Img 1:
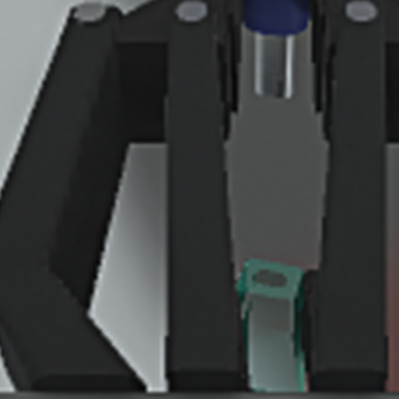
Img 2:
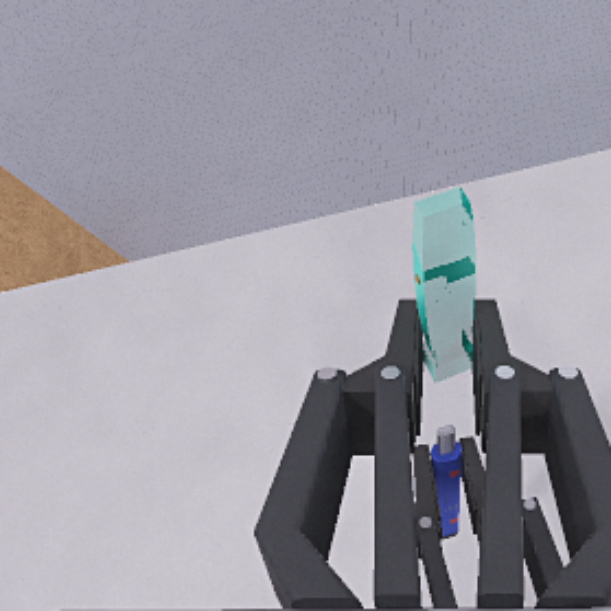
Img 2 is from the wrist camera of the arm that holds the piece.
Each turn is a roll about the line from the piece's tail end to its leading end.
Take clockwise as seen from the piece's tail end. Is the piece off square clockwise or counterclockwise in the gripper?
Counterclockwise
